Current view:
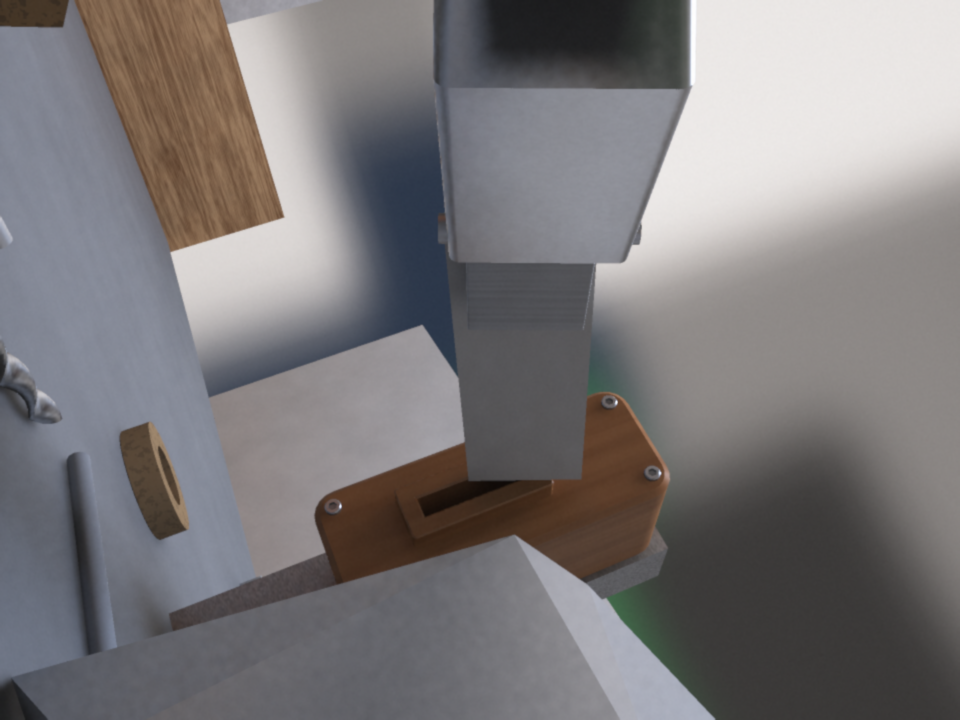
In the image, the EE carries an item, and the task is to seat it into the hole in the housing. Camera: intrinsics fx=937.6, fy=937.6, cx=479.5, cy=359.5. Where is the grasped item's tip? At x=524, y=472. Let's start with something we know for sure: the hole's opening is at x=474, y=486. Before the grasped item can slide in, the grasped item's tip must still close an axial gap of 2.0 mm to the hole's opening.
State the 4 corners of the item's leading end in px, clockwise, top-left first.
x=469, y=465, x=580, y=463, x=581, y=479, x=468, y=481

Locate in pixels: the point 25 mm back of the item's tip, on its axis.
x=523, y=413

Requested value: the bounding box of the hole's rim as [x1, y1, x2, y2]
[416, 457, 530, 516]

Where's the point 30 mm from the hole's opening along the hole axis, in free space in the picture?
x=471, y=424

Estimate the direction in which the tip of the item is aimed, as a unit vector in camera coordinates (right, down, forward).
[0.05, 0.64, 0.77]

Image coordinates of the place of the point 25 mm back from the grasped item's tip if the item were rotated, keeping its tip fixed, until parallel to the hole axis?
x=527, y=420

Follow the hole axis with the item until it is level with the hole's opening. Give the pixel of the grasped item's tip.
x=524, y=476

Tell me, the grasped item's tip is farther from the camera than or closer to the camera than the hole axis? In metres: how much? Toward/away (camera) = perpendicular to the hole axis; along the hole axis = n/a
0.0031 m farther

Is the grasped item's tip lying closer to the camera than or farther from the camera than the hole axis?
Farther

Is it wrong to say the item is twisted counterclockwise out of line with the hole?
Yes

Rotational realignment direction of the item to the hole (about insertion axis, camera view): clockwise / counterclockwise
counterclockwise

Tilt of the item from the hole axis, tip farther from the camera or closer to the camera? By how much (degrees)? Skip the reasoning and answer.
4 degrees closer

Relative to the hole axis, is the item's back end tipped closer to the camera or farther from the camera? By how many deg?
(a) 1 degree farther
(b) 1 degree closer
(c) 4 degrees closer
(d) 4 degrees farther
d

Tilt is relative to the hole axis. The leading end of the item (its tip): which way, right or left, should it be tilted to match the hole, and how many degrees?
Left, 2°

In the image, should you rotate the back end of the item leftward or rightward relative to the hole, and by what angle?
Rightward, 2°

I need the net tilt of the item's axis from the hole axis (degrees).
5
